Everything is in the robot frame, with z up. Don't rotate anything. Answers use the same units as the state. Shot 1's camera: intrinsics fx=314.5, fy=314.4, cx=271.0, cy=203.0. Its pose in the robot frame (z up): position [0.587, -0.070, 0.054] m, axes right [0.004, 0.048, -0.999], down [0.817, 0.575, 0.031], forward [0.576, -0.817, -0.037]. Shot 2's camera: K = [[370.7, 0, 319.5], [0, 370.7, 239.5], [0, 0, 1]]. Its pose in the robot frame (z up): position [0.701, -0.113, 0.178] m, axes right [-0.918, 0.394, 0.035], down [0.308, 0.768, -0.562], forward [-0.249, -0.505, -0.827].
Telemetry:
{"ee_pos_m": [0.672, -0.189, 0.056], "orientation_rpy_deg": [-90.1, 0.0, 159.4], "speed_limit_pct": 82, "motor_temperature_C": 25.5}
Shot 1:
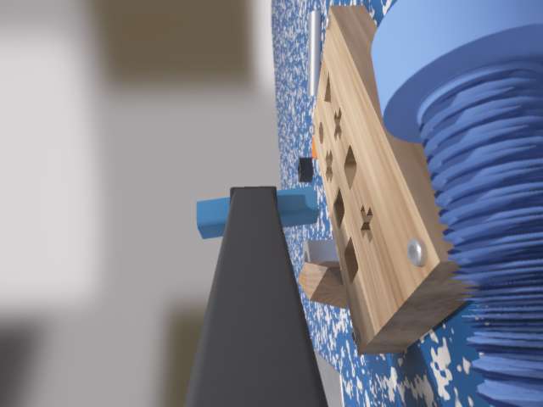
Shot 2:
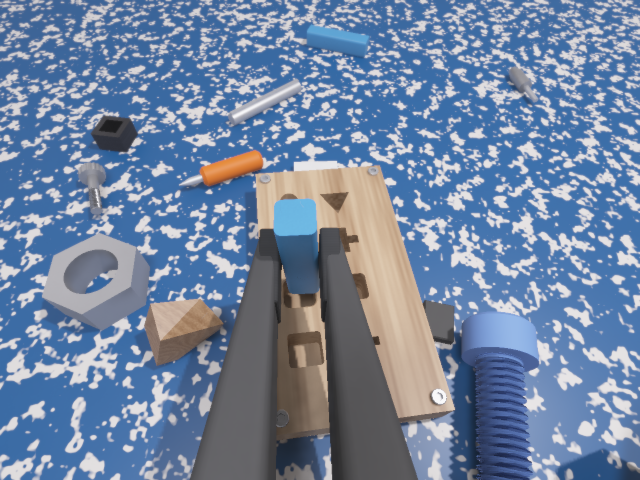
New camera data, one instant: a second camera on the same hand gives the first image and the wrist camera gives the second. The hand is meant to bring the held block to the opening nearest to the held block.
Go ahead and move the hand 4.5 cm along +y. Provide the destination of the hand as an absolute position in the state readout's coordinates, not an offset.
[0.672, -0.144, 0.056]
